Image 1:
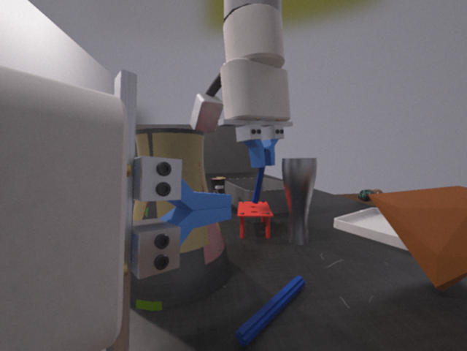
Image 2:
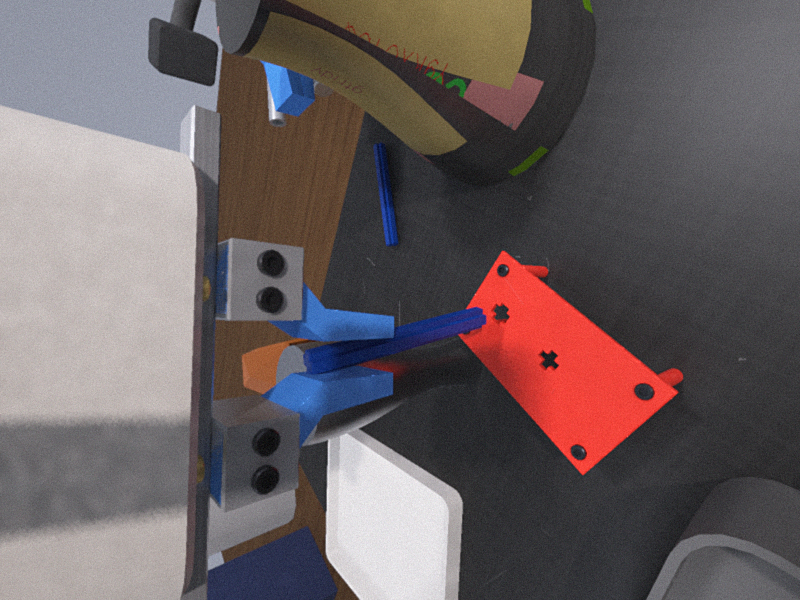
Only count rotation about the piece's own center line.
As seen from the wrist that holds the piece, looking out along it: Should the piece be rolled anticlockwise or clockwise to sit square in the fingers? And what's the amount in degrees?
15 degrees anticlockwise

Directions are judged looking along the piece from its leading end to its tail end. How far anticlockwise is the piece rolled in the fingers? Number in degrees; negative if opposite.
15

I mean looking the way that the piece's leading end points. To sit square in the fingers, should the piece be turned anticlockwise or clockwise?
Anticlockwise
